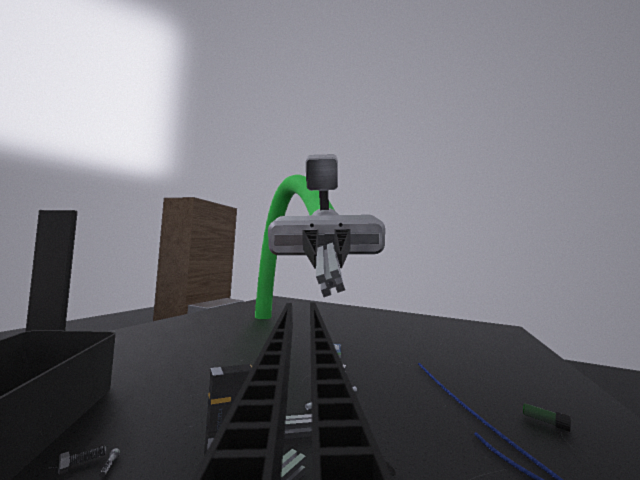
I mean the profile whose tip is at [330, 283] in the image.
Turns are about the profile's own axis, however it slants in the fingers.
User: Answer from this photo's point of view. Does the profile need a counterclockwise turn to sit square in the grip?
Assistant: No

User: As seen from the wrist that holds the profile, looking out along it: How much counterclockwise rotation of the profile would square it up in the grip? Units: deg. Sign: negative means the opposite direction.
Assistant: +19

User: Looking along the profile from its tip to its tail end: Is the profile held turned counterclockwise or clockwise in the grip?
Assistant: Counterclockwise
